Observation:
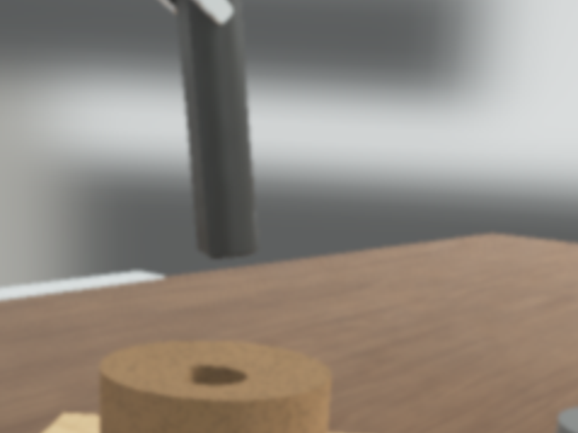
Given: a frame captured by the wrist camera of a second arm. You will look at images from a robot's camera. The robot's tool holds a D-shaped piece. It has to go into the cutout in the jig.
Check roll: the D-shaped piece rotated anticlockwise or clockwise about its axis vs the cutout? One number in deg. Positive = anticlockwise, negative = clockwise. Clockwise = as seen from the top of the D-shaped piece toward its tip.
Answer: +21

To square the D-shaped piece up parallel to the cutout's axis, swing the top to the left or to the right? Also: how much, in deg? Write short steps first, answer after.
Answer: Tip at (223,253)
50 mm back along its center line: (208,69)
If it were straight, that would be at (230,69)
The difference has a component of 22.1 px to the left
At about 3.69 px/mm, that's 22.1 / 3.69 = 6.0 mm
Its top leans asin(6.0 / 50) = 7° that way, so its tip points to the right
Answer: 7° right

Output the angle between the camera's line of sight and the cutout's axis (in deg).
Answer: 75

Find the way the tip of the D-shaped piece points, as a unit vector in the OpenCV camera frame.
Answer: [0.06, 0.96, 0.29]

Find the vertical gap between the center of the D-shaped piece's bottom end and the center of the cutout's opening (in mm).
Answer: 38.5

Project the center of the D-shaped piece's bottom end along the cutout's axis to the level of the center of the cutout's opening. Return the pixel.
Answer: (218,382)
